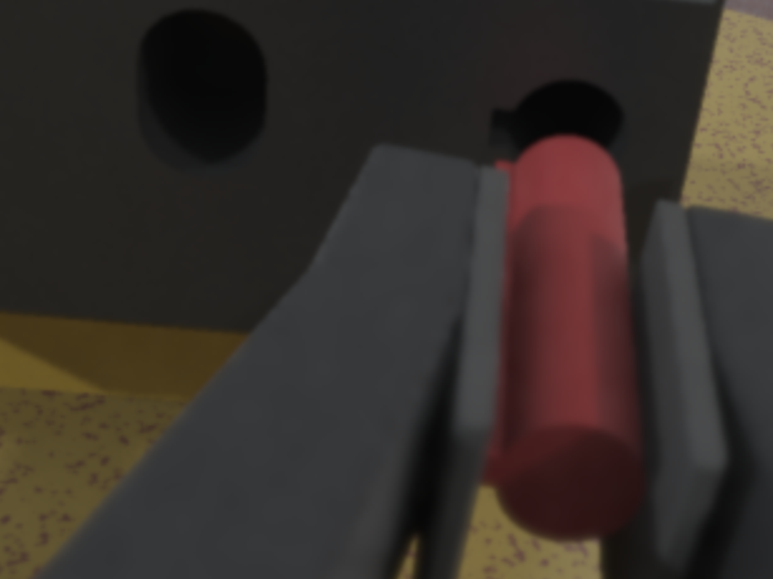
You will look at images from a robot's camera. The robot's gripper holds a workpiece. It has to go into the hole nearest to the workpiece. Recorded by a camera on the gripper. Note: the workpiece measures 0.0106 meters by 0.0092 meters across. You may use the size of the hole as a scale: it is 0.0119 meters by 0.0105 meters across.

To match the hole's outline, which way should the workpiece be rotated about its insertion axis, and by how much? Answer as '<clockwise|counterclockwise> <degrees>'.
counterclockwise 3
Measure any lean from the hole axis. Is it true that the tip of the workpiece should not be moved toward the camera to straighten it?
No
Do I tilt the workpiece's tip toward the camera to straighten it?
Yes.
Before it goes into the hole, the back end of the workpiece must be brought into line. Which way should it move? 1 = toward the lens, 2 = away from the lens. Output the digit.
2
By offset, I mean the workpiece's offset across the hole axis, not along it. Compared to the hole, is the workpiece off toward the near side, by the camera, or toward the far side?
Toward the far side, 2 mm.
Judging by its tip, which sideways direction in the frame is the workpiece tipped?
Right
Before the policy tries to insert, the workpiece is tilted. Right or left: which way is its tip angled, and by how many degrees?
Right, 3 degrees
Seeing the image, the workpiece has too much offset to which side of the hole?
The left
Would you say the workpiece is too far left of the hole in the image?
Yes
